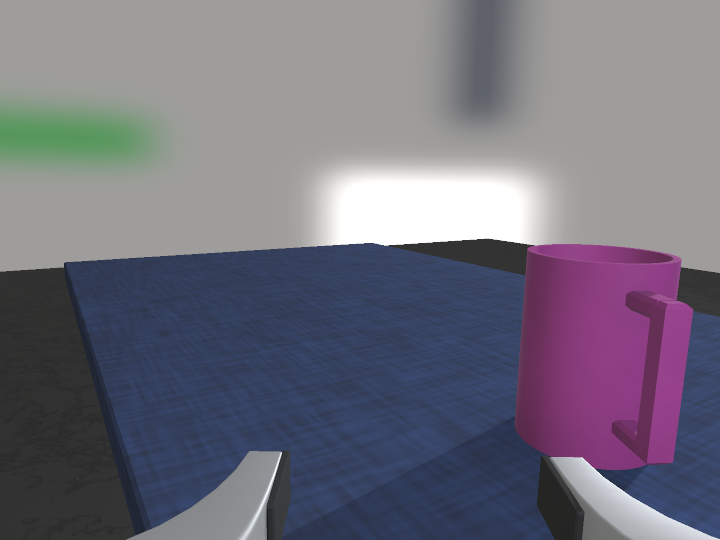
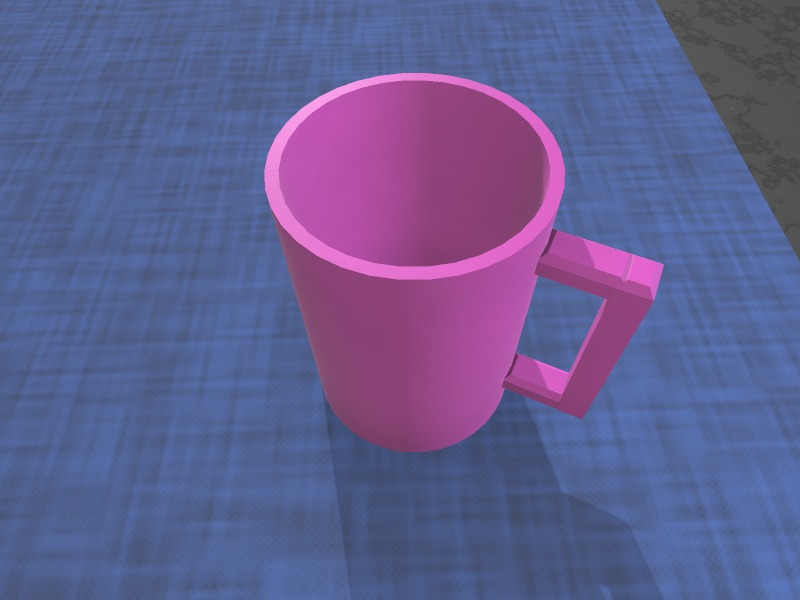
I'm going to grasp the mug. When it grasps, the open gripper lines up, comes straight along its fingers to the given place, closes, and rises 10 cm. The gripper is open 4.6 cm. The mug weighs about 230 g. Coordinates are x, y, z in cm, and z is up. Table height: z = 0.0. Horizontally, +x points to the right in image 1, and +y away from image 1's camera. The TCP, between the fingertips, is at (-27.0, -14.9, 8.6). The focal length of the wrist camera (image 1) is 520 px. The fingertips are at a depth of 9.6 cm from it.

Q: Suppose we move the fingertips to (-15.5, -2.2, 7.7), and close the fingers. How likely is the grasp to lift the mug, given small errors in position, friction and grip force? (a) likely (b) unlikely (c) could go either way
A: a

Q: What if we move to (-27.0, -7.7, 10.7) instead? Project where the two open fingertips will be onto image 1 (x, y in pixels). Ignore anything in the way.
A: (319, 284) and (466, 287)
